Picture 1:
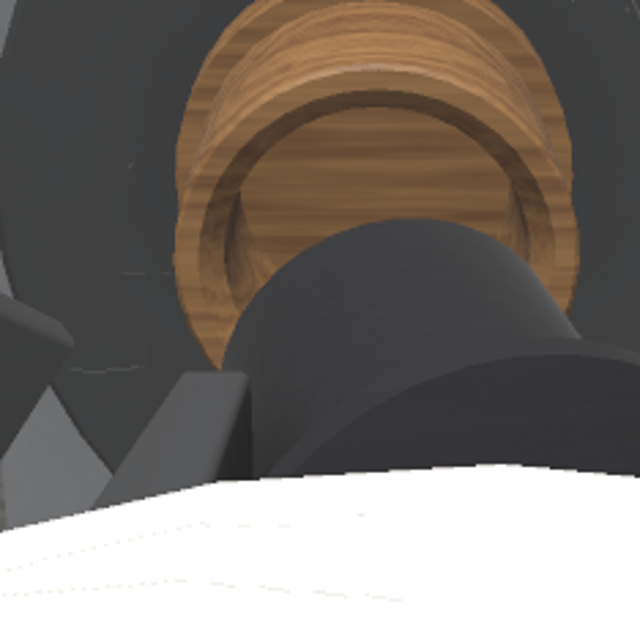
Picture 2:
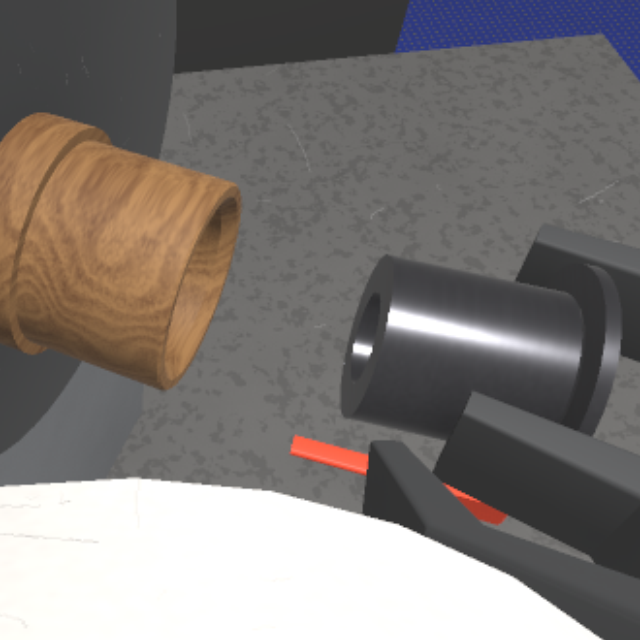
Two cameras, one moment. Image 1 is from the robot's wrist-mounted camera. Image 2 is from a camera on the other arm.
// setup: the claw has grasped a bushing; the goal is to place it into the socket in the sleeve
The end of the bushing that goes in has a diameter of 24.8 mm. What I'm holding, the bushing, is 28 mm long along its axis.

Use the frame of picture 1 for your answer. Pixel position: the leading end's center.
(394,381)

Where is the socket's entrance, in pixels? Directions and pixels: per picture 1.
(377,264)

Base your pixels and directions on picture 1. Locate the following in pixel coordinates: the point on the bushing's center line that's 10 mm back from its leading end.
(430,454)

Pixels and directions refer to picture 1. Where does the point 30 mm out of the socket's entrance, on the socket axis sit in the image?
(382,417)

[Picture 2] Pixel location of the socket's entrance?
(202,290)

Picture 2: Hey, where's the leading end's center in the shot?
(364,337)

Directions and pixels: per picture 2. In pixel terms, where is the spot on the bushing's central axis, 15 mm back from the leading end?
(465,359)

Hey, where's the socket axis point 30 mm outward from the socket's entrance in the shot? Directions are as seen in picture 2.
(391,354)

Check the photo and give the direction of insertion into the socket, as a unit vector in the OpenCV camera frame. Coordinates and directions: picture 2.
[-0.90, -0.35, 0.25]

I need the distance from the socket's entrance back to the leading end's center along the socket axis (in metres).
0.026

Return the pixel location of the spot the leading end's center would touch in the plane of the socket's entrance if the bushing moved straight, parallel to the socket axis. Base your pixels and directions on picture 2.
(205,283)

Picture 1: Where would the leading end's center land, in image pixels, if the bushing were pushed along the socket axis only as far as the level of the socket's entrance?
(388,256)

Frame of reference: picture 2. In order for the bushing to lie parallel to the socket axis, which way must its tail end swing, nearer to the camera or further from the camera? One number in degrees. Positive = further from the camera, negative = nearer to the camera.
-11.9

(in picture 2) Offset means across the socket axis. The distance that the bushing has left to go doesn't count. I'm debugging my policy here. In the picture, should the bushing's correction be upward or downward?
Downward

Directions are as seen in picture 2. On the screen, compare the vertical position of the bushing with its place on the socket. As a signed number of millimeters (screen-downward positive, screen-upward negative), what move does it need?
+1 mm

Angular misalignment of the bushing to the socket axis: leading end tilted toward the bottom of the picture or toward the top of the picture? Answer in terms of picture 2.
down
